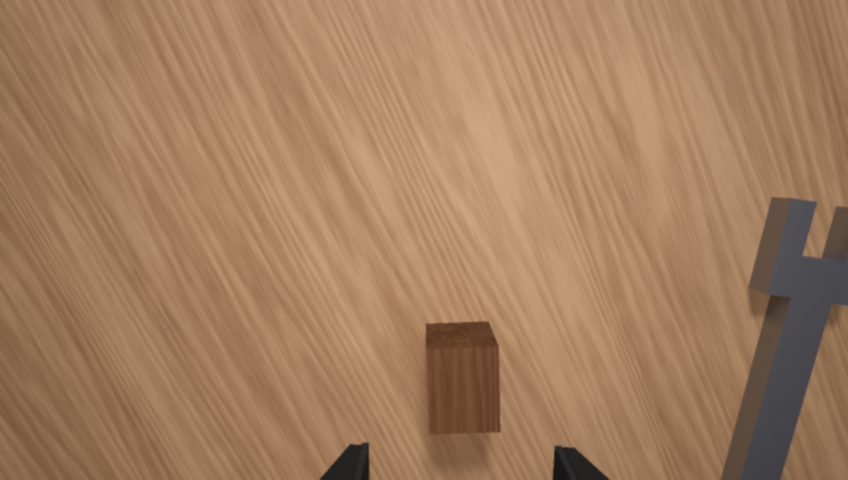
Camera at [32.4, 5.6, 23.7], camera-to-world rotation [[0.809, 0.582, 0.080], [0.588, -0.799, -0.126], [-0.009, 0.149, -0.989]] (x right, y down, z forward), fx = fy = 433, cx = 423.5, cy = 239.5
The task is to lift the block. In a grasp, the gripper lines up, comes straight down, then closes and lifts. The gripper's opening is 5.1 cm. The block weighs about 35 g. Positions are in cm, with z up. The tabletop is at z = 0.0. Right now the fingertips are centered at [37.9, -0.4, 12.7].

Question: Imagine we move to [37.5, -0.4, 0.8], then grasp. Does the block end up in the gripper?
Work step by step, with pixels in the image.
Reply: Open fingertips: [393, 319] and [485, 320]
Their height above the table: 0.8 cm
Way in: a finger hits the block at [494, 346].
Answer: No.
